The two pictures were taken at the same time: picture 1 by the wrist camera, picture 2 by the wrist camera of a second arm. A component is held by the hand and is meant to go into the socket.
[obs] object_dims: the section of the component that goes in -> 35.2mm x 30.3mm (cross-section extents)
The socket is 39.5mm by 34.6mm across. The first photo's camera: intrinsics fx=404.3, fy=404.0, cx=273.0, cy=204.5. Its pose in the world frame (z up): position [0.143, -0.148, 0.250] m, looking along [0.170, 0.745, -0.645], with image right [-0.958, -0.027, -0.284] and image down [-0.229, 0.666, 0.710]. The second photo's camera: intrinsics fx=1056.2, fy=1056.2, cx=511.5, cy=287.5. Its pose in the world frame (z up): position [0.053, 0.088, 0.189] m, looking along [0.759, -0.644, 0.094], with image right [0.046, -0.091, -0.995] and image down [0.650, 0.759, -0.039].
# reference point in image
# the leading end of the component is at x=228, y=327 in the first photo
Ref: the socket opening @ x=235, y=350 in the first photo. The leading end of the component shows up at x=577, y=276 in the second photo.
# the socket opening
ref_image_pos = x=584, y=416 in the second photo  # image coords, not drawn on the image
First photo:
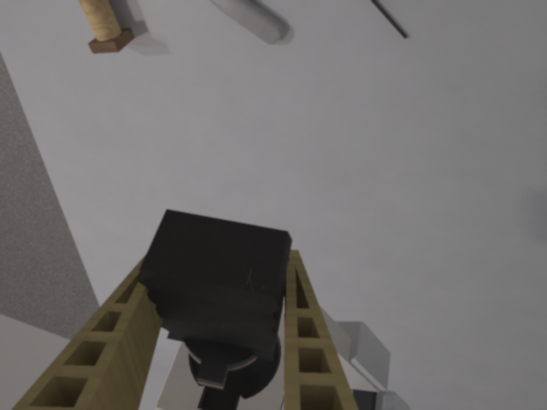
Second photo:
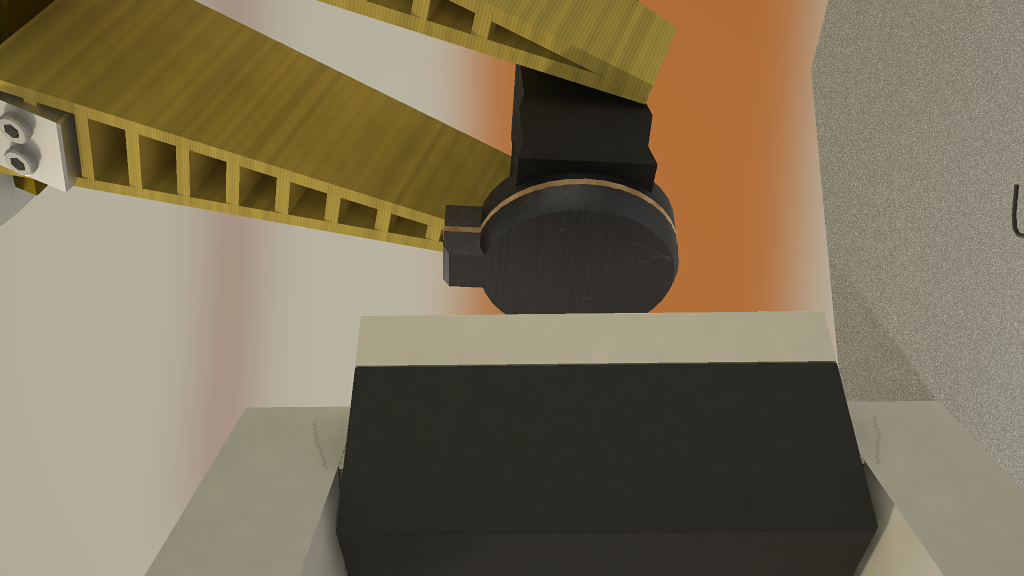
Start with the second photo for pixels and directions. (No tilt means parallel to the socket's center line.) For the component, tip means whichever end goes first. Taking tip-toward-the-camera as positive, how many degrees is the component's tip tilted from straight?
-2 degrees
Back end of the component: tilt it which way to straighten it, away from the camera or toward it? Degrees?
Away from the camera, 2°
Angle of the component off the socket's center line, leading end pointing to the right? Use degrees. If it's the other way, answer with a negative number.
-1
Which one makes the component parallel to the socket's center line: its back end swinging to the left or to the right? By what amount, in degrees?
Left, 1°
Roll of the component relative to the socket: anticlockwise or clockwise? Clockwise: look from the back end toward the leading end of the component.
Anticlockwise
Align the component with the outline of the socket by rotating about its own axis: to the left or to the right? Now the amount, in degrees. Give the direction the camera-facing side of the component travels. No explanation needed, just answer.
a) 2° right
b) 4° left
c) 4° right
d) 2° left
b
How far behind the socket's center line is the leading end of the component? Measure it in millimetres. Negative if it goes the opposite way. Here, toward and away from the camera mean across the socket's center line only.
1
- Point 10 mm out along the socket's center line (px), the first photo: x=233, y=342
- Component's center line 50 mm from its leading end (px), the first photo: x=217, y=254
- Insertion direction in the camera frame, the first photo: [0.00, 0.60, 0.80]
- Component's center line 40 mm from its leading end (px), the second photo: x=571, y=96
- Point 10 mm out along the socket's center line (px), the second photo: x=581, y=356
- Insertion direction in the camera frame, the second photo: [0.00, 0.76, -0.65]
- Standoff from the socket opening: 25 mm
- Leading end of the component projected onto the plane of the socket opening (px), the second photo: x=585, y=419
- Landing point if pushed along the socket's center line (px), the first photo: x=233, y=350
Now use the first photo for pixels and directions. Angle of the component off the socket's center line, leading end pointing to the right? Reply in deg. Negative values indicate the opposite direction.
-2
